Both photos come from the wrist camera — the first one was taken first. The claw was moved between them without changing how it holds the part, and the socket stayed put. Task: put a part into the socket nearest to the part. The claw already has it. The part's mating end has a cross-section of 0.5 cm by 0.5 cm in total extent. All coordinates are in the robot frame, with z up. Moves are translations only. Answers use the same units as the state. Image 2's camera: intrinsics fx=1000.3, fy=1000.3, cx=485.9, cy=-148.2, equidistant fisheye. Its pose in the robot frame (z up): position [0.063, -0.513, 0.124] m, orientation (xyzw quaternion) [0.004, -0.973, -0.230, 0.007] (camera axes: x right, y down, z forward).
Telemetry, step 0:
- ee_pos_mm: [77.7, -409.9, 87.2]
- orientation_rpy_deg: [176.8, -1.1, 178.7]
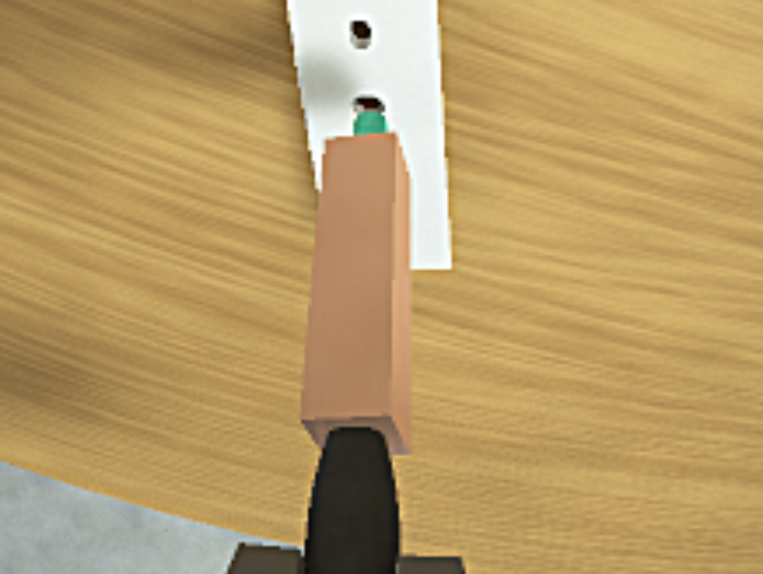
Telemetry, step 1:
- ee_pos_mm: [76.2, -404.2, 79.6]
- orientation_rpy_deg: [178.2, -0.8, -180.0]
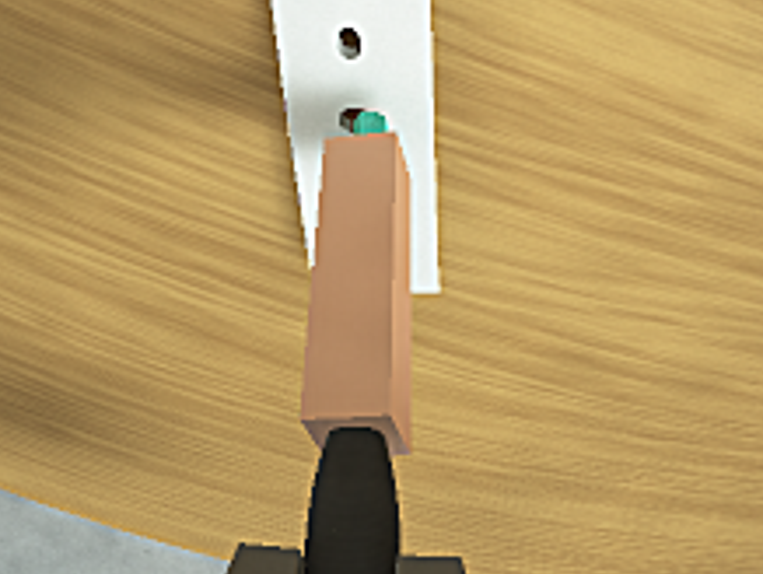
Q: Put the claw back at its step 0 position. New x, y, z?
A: [77.7, -409.9, 87.2]
